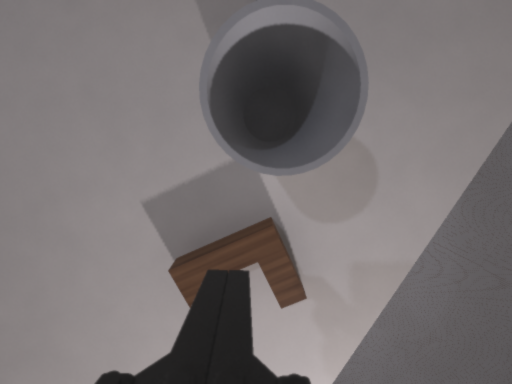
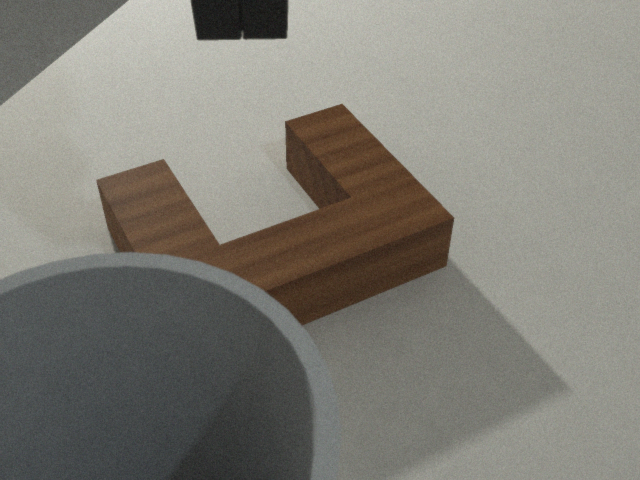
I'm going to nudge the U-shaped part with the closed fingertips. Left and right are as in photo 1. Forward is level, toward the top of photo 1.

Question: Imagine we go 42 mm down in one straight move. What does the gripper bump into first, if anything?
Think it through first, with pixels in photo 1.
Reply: Path of the gripper's tip: (228, 280) to (235, 241)
Height above the table: 133 mm to 91 mm
Nothing is in the way.
Answer: Nothing
